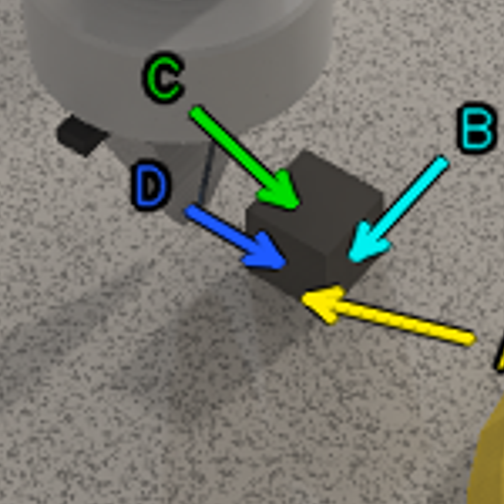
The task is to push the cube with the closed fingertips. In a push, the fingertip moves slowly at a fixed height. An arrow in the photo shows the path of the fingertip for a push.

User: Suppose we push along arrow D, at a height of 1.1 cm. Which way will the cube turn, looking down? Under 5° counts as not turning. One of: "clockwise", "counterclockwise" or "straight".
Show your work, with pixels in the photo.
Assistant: The push goes from (191, 211) to (277, 261).
In the photo, it goes mostly right.
The center of mass is at (315, 232). Projected to the push's height, it's at (315, 238).
The push's line passes below the center of mass.
Pushing right, below the center of mass, turns it counterclockwise.
Answer: counterclockwise
